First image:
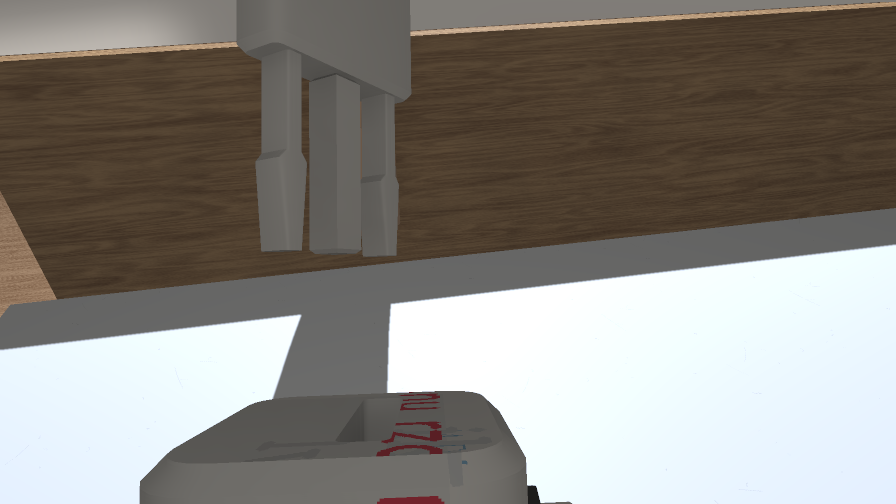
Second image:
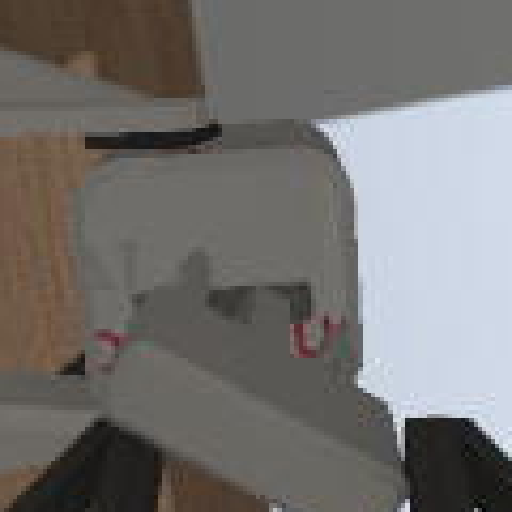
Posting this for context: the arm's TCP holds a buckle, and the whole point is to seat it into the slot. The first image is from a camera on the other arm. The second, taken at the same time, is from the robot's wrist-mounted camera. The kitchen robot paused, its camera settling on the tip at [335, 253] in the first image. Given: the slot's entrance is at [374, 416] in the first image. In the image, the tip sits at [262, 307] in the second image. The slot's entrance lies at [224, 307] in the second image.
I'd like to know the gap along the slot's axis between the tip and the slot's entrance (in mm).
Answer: 19.6

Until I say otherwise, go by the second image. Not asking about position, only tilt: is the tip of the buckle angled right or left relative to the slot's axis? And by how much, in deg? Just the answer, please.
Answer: 1° right

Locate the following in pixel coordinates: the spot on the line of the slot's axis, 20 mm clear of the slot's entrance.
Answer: [220, 354]

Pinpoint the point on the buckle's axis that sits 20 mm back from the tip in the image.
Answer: [259, 364]

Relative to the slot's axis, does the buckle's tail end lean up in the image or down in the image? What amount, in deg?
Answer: 1° down

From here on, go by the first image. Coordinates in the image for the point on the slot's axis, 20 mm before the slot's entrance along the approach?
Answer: [370, 245]

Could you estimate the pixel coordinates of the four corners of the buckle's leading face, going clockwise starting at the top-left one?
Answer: [259, 251], [288, 249], [397, 255], [371, 257]

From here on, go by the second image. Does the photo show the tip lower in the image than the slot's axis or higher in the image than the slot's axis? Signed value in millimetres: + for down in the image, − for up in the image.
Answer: -5.5

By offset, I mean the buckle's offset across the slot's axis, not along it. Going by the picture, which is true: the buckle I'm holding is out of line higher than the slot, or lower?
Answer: higher

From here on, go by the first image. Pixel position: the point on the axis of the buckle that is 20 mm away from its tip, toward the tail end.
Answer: [334, 101]

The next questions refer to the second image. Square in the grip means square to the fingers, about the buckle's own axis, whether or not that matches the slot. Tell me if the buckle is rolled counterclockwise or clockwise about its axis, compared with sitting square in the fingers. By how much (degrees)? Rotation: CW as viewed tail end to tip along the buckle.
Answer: 29° clockwise

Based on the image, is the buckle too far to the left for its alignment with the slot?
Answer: No

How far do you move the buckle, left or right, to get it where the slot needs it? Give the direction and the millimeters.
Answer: 4.9 mm left

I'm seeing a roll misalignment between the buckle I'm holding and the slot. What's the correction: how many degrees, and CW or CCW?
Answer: 33° CCW

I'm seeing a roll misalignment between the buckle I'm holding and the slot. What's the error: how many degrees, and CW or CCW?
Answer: 33° CW

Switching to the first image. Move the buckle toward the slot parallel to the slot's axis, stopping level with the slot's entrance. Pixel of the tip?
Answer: [338, 409]

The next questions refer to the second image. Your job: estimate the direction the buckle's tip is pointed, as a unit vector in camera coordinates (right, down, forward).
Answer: [0.00, -0.25, 0.97]

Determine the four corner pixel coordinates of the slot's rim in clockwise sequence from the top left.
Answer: [133, 293], [311, 281], [314, 321], [137, 333]

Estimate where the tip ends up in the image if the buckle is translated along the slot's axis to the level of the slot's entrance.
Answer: [261, 267]

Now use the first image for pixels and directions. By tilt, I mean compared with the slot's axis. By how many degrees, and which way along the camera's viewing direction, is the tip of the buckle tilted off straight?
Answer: 2° away from the camera

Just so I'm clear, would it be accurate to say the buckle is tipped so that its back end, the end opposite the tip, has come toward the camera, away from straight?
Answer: Yes
